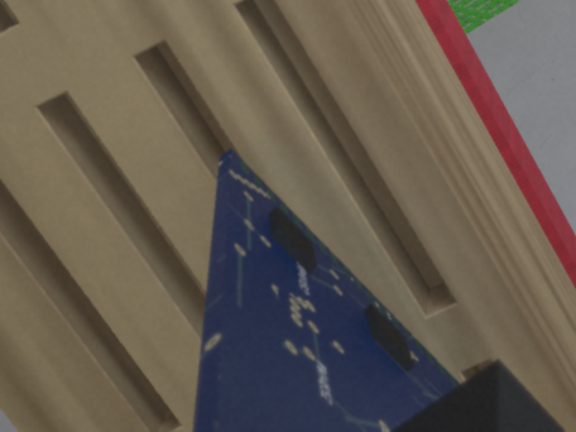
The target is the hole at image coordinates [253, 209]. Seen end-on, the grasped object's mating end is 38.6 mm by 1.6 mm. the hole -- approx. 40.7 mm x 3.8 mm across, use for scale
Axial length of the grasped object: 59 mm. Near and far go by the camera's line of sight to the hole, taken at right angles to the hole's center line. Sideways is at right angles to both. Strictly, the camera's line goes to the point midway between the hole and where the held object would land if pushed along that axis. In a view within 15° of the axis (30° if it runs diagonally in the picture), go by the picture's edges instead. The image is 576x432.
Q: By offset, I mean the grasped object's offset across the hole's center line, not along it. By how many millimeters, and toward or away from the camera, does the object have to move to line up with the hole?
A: 3 mm toward the camera.
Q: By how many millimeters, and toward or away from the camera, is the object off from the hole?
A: 3 mm away from the camera.
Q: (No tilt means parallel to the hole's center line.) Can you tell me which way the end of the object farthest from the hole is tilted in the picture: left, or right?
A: Right
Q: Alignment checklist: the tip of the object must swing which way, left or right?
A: right
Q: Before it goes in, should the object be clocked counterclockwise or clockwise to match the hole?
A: clockwise
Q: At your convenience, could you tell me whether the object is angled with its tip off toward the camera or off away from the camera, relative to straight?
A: Away
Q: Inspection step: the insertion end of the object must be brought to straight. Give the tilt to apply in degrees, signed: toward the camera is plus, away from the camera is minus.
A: 14°
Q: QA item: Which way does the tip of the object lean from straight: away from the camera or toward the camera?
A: The tip leans 14° away from the camera.
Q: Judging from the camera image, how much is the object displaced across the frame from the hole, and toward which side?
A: 12 mm toward the right
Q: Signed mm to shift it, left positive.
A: 12 mm
